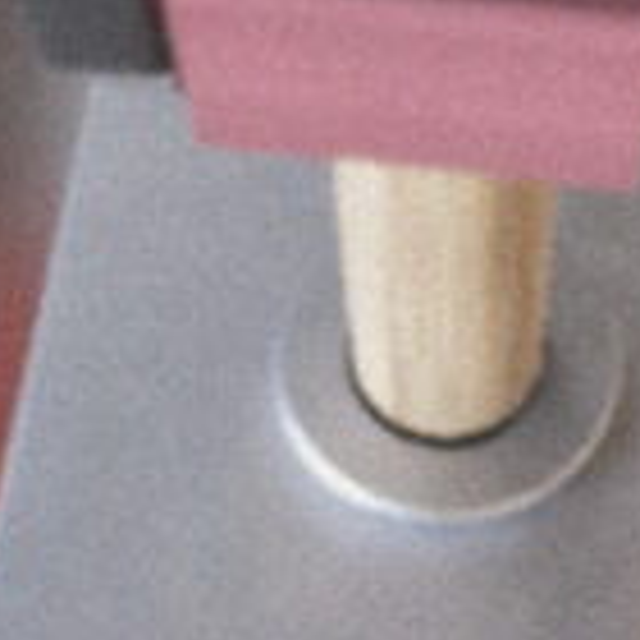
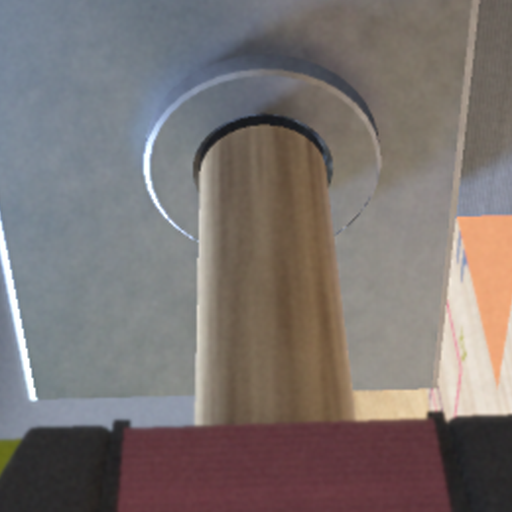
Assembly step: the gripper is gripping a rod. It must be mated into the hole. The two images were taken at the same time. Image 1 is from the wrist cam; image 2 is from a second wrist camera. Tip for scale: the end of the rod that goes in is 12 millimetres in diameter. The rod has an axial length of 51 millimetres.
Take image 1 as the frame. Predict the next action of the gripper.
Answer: It's lined up and straight, so push it straight in.
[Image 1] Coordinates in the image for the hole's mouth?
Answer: (448, 355)
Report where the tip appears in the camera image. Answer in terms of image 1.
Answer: (448, 353)
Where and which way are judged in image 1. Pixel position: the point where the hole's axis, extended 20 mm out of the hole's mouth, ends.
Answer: (444, 196)
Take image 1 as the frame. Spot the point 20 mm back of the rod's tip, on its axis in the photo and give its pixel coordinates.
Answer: (446, 193)
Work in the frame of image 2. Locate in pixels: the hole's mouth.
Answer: (262, 170)
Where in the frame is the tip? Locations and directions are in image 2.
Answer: (262, 172)
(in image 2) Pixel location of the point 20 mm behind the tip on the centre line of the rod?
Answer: (270, 323)
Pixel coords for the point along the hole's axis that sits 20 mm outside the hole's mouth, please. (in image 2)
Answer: (268, 322)
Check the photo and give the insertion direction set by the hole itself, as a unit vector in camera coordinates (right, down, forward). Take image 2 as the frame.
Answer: [-0.01, -0.60, 0.80]
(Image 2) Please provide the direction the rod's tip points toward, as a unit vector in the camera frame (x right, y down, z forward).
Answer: [-0.02, -0.60, 0.80]
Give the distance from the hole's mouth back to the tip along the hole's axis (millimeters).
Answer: 0.2
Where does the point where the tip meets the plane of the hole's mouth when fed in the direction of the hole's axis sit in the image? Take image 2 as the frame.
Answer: (262, 170)
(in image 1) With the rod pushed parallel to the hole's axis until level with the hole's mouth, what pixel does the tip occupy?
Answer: (448, 355)
